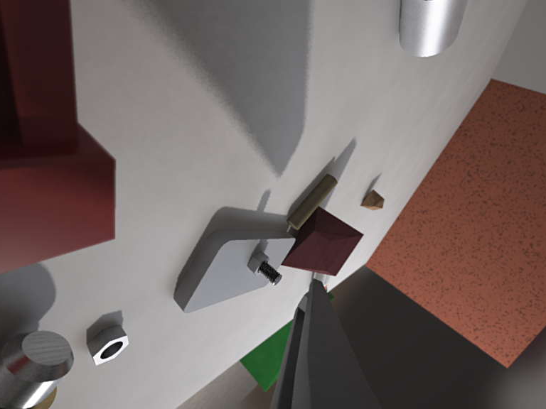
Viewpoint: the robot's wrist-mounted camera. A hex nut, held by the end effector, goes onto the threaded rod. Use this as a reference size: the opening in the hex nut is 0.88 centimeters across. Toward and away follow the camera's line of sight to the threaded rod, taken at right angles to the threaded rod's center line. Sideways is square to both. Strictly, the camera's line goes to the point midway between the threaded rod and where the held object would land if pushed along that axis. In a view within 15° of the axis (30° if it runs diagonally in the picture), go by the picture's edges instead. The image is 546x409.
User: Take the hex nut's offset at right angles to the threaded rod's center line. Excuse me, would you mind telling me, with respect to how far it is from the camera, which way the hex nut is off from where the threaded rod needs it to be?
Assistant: Too far from the camera
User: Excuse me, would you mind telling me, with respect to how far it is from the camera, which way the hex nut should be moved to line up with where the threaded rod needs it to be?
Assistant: Nearer the camera
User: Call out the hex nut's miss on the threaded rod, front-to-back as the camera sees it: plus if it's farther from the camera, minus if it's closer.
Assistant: +3.5 mm
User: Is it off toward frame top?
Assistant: Yes
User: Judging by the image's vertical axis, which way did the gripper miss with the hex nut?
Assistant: Up
